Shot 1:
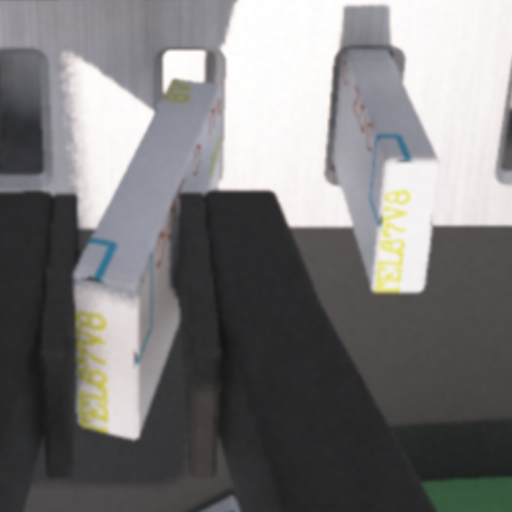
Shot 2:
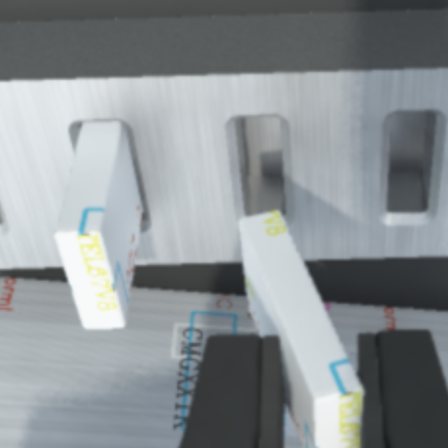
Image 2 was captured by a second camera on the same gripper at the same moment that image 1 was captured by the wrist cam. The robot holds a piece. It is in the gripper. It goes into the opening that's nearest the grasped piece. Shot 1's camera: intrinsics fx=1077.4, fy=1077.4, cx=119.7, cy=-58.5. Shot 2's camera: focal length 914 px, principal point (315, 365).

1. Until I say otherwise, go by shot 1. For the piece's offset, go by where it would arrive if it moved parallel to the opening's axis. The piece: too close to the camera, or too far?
Too close
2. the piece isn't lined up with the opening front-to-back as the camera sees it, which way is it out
forward, toward the camera
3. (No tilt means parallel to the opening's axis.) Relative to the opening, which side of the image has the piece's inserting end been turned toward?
Right
